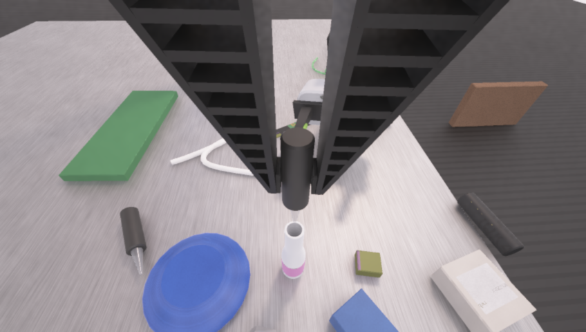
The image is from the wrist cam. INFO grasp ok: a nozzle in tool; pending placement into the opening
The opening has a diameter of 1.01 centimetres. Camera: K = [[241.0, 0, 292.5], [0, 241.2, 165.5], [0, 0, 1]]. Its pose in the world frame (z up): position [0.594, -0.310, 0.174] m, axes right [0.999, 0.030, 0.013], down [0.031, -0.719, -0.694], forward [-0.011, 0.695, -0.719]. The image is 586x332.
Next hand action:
It's lined up and straight, so guide it straight in.
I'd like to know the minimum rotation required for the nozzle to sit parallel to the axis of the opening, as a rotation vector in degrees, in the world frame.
[0, 0, 0]
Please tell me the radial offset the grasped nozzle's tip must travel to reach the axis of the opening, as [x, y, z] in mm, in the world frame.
[0.0, 0.0, 0.0]
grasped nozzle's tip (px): (294,222)
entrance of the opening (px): (294,229)
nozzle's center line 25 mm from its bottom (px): (295,197)
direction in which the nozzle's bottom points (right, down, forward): [-0.01, 0.69, 0.72]
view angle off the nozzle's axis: 31°
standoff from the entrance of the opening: 8.6 mm
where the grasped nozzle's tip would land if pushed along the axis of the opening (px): (294,229)
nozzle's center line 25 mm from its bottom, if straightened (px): (295,197)
